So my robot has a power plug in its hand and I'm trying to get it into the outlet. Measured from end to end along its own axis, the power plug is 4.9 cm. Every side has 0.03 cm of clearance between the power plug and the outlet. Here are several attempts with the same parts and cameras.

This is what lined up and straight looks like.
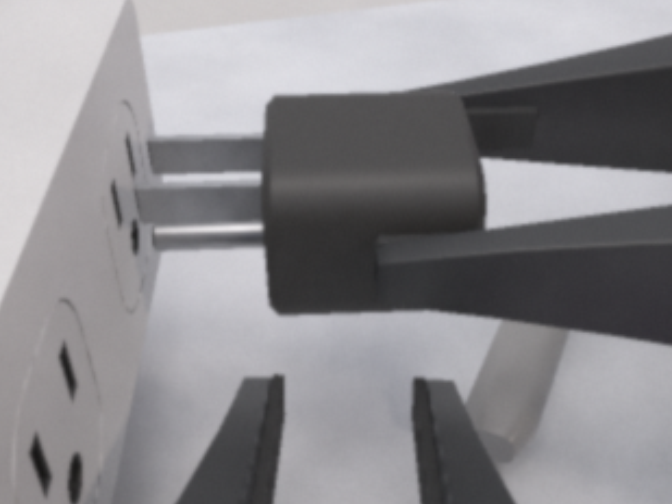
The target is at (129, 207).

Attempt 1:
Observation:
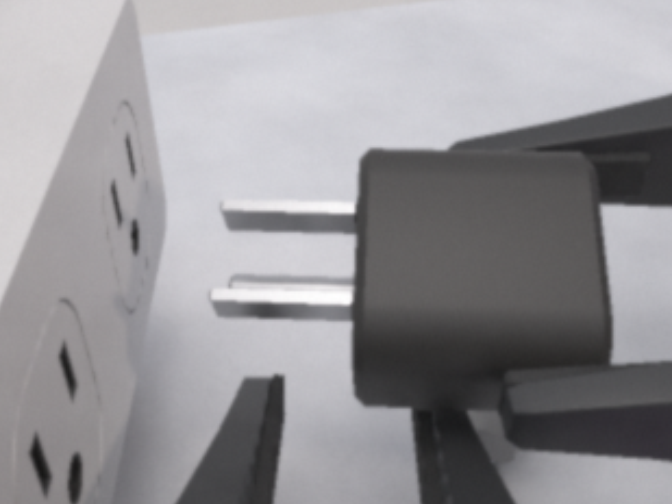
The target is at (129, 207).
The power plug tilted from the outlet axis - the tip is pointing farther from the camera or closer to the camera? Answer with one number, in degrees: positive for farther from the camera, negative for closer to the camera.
+4.6
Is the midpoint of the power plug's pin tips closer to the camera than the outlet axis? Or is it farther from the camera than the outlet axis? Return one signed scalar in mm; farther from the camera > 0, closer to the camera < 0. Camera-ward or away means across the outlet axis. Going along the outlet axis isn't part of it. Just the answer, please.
-13.5
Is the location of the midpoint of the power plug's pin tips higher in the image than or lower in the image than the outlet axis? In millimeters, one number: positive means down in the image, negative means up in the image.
+10.1
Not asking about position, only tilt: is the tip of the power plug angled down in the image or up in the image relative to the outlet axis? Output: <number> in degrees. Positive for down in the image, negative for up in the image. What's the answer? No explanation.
-3.3
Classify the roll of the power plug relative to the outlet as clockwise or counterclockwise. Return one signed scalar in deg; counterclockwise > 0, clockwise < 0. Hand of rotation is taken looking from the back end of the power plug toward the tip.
+25.5

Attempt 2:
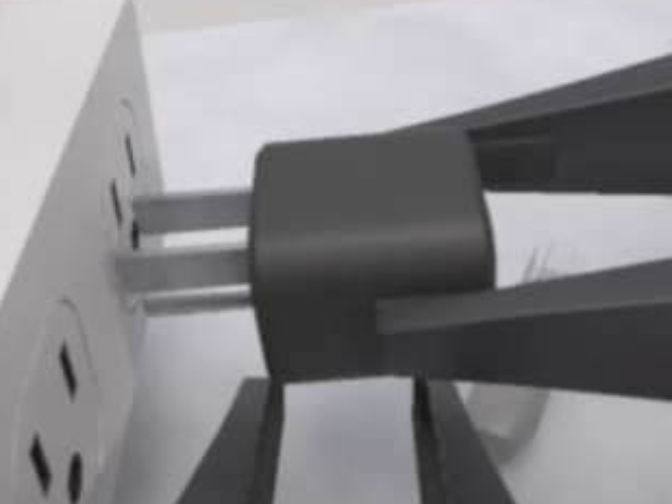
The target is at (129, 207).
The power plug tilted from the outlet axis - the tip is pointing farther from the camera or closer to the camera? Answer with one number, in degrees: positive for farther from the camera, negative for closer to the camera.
+3.6
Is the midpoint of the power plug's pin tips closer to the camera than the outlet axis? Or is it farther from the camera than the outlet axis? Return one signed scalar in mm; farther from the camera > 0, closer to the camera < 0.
-8.4
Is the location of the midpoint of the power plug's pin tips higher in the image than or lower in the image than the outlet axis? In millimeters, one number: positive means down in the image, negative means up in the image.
+9.6
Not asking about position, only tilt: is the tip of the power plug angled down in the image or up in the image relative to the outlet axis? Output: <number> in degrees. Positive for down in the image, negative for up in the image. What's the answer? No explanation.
+3.0
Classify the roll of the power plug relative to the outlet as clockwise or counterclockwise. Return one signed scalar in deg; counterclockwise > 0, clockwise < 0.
0.0

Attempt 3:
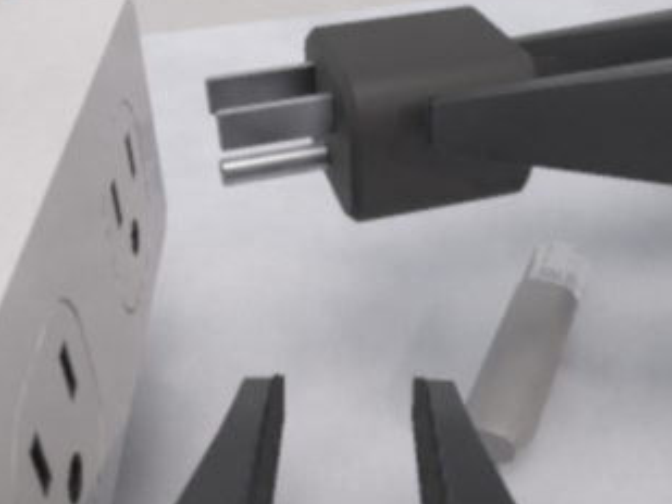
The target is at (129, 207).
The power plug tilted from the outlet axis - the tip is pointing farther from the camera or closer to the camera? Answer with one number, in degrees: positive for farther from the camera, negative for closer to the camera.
-9.9
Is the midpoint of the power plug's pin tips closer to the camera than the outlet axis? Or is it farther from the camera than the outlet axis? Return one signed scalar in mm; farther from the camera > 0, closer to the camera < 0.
+6.4
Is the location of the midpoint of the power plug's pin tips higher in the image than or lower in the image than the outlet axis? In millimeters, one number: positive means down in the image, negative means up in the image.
-9.8
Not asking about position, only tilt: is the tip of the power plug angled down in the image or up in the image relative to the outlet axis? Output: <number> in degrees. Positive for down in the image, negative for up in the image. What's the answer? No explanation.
+8.0
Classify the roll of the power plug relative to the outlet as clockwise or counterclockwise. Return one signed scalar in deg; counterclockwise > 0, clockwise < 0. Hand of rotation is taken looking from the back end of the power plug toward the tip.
-2.9

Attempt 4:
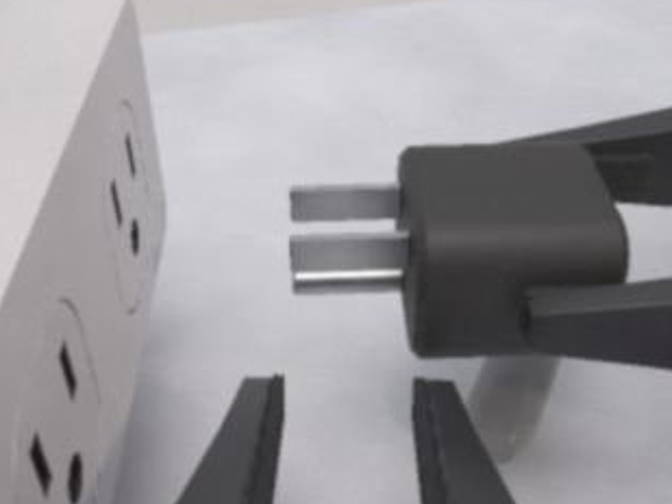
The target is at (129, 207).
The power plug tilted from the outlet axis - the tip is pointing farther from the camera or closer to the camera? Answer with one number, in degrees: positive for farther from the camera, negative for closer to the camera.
0.0
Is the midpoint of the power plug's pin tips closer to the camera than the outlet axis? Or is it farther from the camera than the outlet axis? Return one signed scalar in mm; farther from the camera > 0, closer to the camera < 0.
+5.4
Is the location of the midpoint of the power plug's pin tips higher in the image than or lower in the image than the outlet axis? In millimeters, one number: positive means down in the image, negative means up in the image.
+8.1
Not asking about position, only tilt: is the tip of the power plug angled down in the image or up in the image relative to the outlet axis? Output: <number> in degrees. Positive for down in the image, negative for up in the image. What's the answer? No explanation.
0.0
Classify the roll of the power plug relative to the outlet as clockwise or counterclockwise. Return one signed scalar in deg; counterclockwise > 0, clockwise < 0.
0.0
